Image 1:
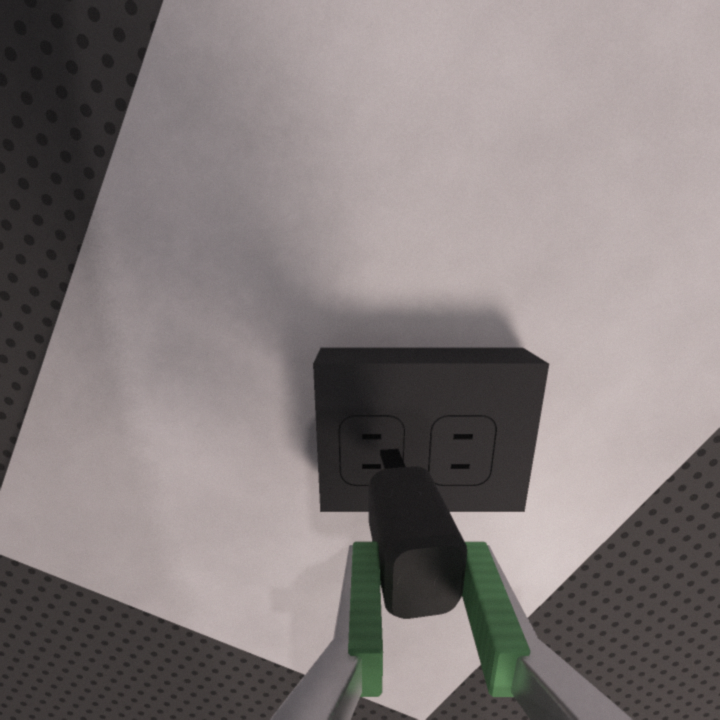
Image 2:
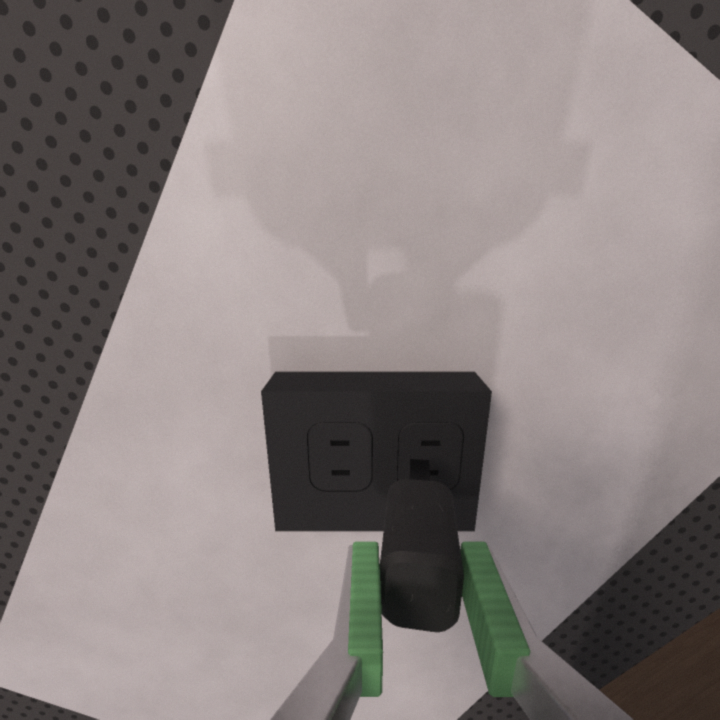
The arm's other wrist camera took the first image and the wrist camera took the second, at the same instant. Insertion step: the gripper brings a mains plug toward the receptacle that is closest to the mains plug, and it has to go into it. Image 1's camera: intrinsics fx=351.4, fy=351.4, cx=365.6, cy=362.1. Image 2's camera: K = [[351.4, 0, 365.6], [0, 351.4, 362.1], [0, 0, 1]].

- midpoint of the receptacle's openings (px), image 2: [429, 458]
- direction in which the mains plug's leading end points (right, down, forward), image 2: [0.13, -0.31, 0.94]
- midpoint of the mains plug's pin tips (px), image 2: [418, 476]
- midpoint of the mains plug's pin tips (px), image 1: [388, 466]
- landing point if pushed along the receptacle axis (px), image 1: [386, 450]
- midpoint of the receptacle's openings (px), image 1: [371, 451]
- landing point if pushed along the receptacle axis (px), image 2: [414, 459]
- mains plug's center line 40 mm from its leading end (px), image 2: [419, 579]
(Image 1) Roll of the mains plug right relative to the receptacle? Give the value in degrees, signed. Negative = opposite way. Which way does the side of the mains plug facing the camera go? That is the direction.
0
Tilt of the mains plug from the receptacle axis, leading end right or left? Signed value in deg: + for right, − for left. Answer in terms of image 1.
-8
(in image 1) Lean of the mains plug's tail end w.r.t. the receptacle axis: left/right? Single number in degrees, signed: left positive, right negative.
-8
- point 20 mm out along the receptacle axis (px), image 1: [372, 486]
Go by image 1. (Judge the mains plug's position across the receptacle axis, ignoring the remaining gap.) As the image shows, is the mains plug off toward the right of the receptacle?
Yes
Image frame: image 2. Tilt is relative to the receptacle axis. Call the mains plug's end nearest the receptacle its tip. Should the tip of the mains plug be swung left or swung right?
It should be swung left.
